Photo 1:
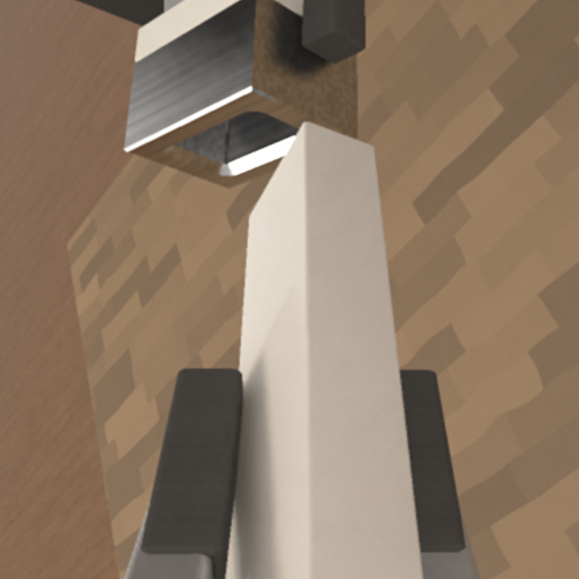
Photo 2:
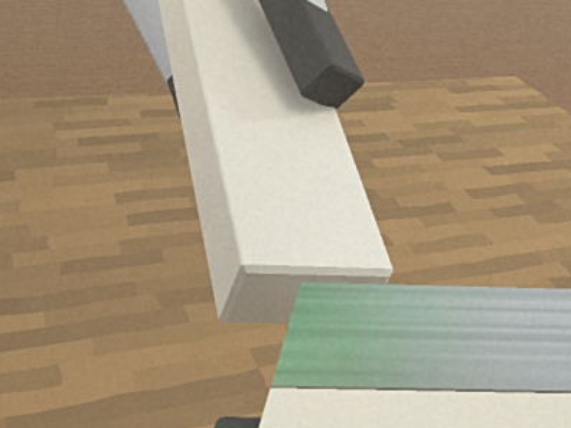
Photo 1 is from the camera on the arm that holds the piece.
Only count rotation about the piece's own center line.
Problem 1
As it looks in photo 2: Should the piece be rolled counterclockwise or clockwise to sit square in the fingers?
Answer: clockwise

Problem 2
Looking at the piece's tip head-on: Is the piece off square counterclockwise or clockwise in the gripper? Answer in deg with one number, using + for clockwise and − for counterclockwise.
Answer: -24

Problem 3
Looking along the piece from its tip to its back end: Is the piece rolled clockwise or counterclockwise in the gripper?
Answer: counterclockwise
